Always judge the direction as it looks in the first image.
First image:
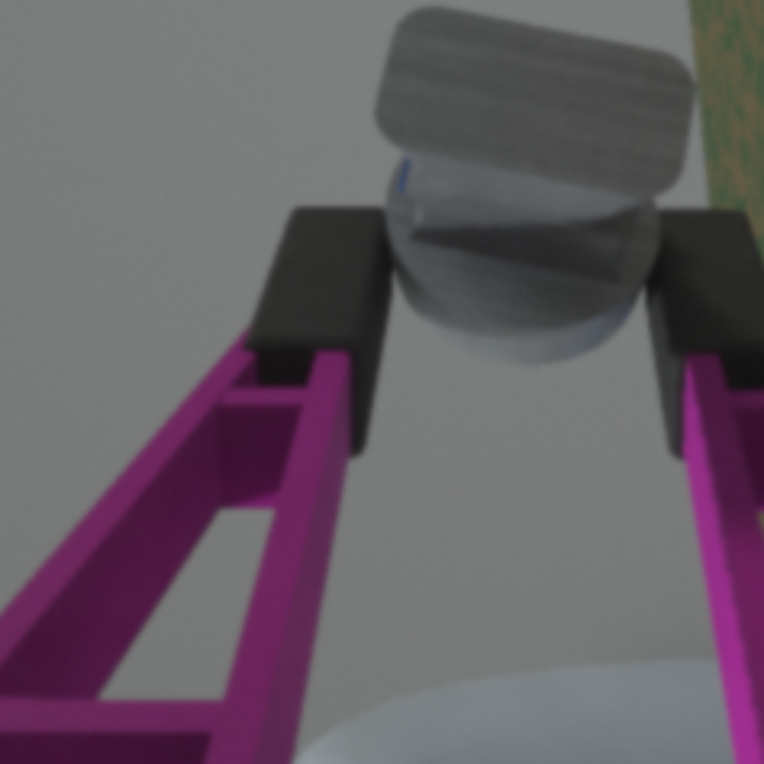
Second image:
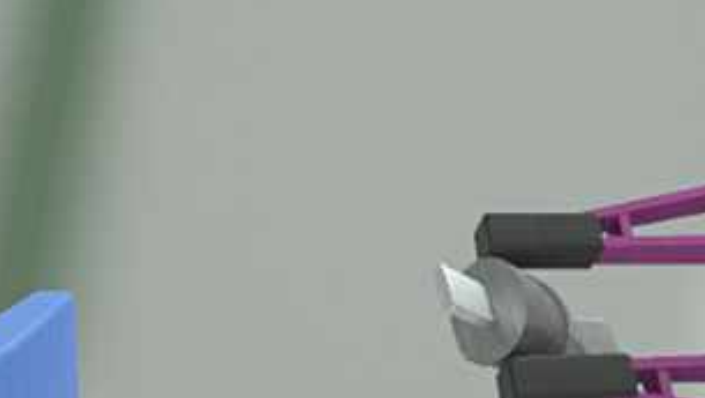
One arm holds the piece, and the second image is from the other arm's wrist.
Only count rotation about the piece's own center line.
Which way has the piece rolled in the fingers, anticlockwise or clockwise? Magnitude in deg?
Clockwise, 11 deg
